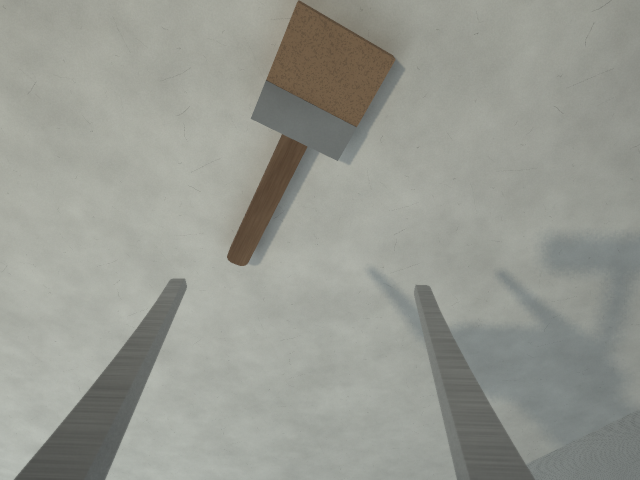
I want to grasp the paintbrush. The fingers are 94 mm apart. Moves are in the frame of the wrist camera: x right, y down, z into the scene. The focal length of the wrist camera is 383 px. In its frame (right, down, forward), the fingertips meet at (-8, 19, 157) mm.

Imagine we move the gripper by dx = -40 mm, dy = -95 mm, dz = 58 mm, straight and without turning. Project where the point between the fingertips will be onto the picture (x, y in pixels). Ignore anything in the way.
(235, 104)

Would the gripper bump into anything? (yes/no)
no

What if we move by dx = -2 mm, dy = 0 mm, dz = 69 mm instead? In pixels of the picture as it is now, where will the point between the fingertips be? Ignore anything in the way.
(303, 271)

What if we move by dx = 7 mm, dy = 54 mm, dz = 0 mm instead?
(316, 416)
